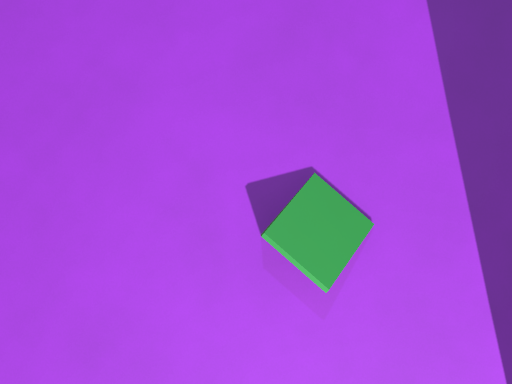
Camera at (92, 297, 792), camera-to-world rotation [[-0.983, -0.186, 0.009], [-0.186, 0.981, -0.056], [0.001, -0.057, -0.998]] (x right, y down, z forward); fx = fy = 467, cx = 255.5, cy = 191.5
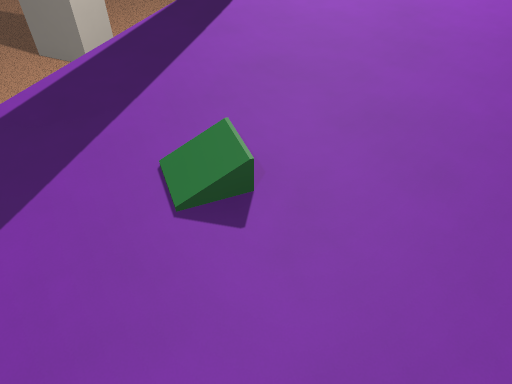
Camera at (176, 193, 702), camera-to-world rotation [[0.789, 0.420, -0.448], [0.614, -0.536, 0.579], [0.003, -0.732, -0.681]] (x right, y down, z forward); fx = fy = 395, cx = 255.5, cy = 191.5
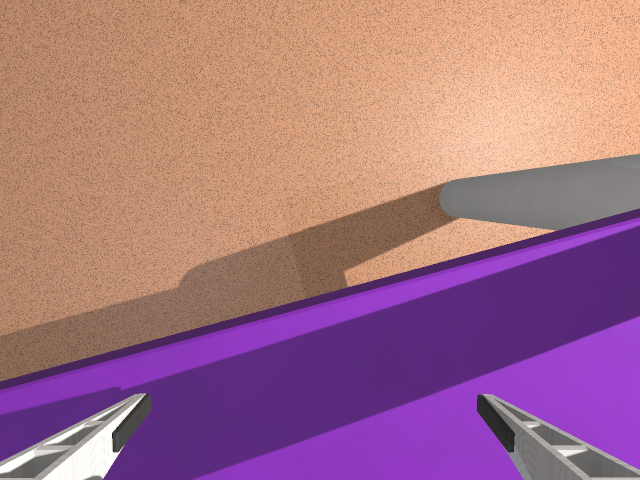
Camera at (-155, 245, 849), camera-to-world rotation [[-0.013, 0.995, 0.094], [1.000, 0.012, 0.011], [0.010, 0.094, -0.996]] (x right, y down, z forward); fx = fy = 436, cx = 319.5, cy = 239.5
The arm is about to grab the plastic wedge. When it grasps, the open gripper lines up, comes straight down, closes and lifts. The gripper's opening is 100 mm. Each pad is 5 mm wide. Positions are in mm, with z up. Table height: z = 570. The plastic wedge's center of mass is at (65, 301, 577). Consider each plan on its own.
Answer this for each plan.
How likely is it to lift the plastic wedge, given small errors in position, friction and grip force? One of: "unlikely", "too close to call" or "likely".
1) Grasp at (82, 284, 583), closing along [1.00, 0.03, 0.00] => unlikely
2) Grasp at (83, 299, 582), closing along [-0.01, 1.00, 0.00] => unlikely
